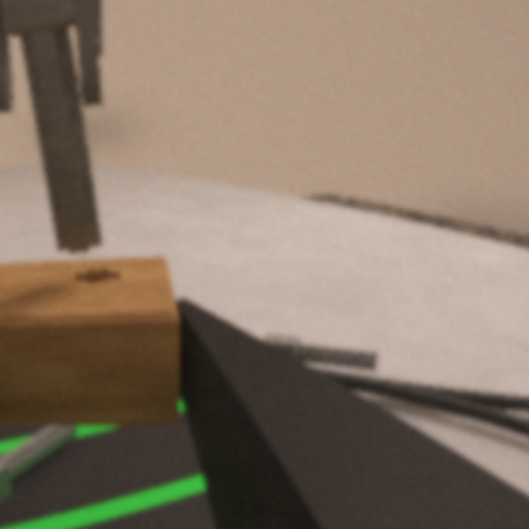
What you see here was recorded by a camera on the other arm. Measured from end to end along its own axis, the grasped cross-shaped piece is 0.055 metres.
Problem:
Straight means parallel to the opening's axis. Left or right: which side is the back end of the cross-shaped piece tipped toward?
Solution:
Left
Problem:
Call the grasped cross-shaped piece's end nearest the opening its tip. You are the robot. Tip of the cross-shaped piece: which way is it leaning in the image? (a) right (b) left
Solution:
a
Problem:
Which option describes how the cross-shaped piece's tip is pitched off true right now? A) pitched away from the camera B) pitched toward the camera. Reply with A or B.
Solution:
A
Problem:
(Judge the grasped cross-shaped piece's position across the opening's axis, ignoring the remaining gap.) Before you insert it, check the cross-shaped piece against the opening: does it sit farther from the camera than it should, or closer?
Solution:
Closer
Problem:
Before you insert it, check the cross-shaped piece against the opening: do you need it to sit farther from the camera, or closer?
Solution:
Farther
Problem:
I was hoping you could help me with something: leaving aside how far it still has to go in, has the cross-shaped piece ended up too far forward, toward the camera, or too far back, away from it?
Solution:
forward
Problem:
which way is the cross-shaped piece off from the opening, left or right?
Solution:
left
